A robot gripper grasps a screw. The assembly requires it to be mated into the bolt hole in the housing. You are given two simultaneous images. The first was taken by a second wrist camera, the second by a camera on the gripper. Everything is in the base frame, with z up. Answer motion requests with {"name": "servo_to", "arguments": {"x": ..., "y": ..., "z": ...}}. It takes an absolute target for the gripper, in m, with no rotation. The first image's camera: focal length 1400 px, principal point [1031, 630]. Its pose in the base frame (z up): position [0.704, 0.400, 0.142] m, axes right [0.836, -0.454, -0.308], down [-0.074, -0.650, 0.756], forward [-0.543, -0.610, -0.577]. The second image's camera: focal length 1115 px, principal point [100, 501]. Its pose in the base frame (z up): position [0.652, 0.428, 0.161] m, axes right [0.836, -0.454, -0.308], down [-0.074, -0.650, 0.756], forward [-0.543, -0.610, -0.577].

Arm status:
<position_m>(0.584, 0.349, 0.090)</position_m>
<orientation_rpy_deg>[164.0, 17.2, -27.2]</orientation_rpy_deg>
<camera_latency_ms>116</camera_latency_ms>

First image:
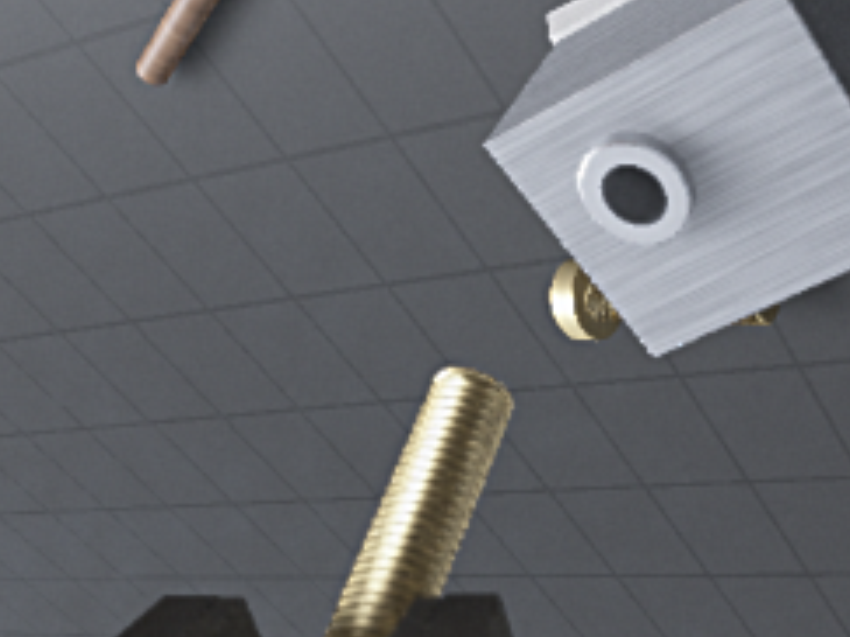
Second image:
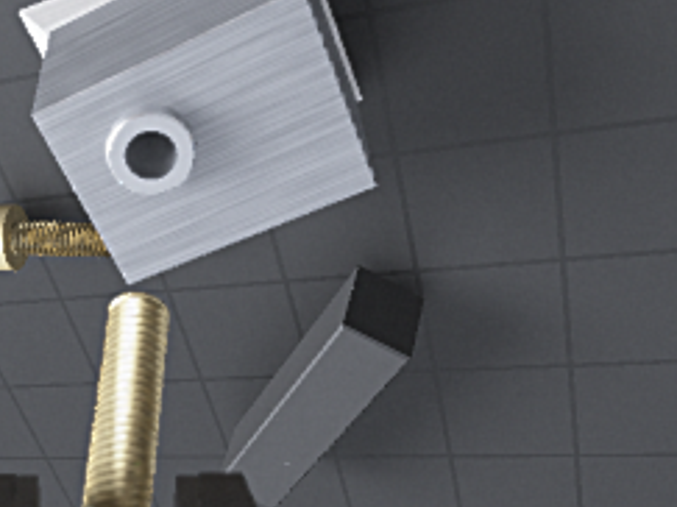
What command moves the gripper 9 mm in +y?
{"name": "servo_to", "arguments": {"x": 0.584, "y": 0.358, "z": 0.090}}

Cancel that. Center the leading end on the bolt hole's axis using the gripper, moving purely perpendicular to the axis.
{"name": "servo_to", "arguments": {"x": 0.581, "y": 0.342, "z": 0.091}}
